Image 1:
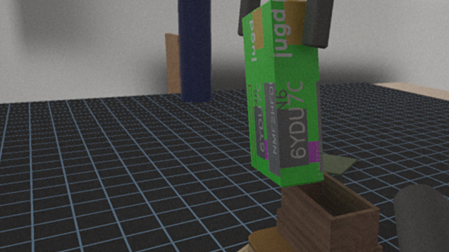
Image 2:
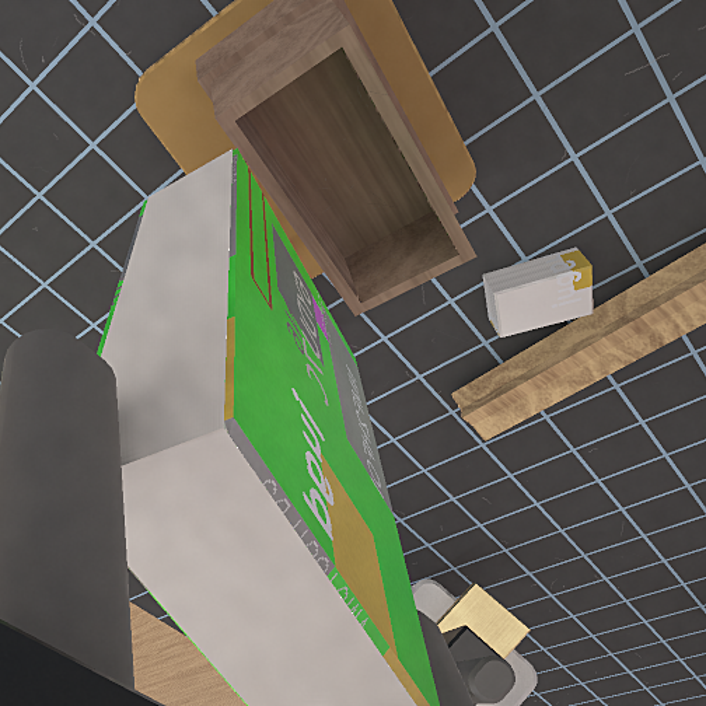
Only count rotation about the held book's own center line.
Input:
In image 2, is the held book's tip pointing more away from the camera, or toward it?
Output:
away
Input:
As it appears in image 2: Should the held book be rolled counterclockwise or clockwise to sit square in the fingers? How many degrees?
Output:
counterclockwise, 10.2°
